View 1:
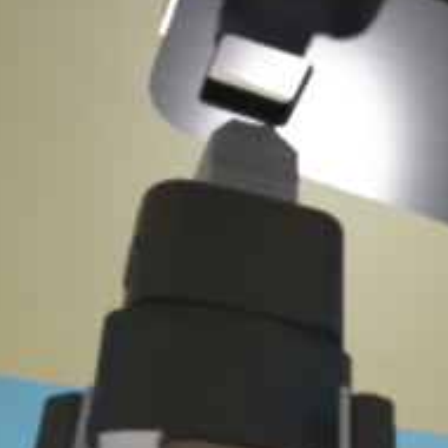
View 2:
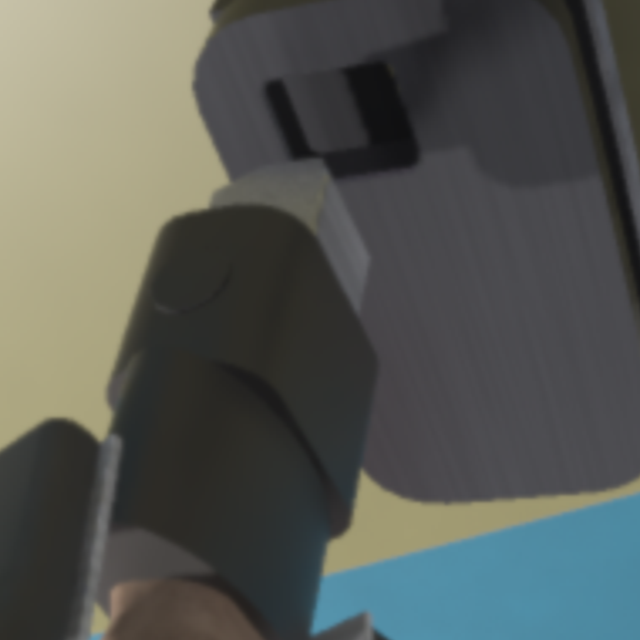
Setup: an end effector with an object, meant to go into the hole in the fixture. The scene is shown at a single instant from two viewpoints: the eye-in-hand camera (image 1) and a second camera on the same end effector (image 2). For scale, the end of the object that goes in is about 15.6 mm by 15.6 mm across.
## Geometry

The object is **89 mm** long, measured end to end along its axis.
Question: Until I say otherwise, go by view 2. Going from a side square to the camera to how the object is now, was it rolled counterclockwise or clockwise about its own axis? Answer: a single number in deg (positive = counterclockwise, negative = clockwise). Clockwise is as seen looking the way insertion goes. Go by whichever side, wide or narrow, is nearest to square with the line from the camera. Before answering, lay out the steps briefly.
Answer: Across its leading end, its midline runs from [272, 189] to [332, 180]
Square to the camera, that would run from [271, 177] to [333, 192]
So it's rolled about 31° counterclockwise
Answer: 31
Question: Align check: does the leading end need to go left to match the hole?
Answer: no
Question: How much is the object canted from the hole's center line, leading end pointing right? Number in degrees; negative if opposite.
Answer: -2
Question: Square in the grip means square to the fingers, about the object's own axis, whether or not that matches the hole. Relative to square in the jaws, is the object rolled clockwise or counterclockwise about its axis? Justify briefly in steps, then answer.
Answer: Across its leading end, its midline runs from [272, 189] to [332, 180]
Square in the fingers, that would run from [279, 197] to [326, 172]
So it's rolled about 21° clockwise
Answer: clockwise
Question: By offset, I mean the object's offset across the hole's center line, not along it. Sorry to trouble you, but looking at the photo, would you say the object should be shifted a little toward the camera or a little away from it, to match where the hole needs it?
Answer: toward
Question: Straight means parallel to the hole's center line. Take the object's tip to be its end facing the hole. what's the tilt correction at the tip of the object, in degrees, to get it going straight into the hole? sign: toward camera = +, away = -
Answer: -6°
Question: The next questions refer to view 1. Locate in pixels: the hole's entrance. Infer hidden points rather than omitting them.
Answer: [255, 83]
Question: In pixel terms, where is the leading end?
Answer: [247, 137]
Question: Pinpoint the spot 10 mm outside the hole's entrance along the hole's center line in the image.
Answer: [246, 120]
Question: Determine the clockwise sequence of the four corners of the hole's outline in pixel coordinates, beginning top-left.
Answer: [224, 34], [314, 66], [283, 129], [198, 100]
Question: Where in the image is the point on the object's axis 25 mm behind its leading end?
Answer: [237, 249]
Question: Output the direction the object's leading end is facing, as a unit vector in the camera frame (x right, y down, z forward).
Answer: [0.00, -0.86, 0.50]
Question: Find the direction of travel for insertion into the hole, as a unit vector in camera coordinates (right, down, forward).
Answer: [0.09, -0.83, 0.55]
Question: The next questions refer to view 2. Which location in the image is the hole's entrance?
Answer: [342, 126]
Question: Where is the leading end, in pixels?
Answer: [302, 185]
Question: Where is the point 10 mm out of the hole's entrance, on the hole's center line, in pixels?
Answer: [329, 172]
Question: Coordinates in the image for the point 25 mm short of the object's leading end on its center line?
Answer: [264, 335]
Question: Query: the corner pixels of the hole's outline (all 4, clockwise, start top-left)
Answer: [260, 84], [386, 61], [423, 168], [302, 186]
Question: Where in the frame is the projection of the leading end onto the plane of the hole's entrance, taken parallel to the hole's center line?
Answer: [316, 140]
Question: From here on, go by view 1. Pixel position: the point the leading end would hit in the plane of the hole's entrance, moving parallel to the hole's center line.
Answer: [255, 101]
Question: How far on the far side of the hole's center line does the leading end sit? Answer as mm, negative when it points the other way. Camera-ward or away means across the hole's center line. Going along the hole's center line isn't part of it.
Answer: 4.3
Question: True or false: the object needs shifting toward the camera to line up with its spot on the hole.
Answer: True
